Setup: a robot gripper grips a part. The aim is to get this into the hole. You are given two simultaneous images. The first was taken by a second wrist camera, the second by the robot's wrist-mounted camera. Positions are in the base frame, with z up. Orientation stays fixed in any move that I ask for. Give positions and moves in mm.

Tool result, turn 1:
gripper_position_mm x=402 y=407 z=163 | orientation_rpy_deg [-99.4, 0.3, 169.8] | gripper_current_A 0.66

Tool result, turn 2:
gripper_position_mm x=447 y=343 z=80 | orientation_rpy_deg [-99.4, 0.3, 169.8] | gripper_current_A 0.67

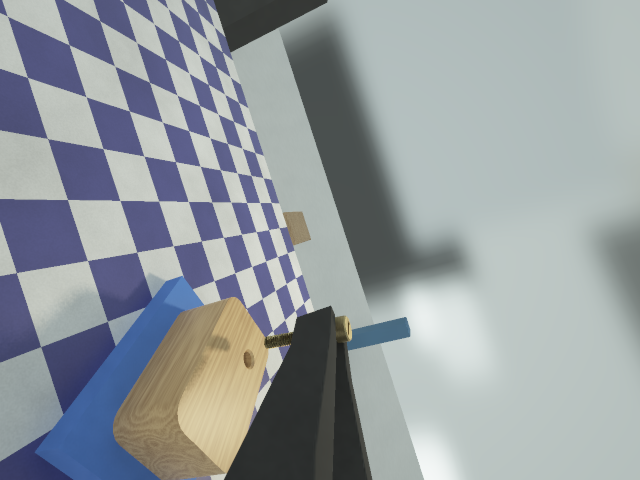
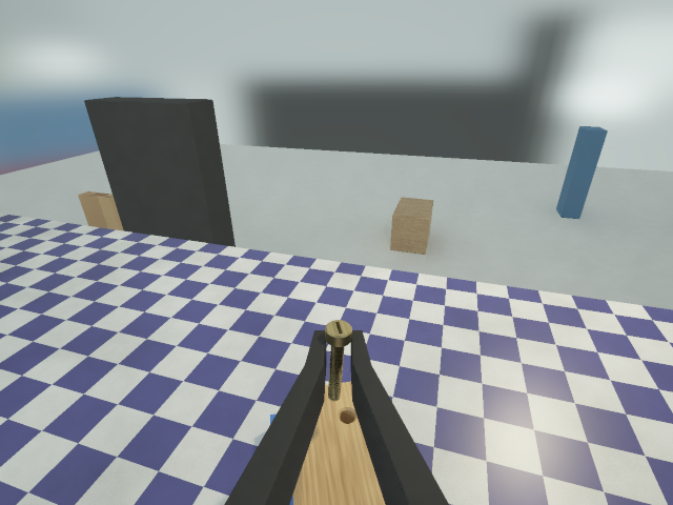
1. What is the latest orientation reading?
[-99.4, 0.3, 169.8]

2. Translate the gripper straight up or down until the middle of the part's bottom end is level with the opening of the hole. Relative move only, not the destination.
x=0 y=0 z=-13

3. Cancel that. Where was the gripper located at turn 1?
x=402 y=407 z=163

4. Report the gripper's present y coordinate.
343 mm

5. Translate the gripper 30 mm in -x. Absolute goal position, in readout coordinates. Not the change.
x=417 y=343 z=80
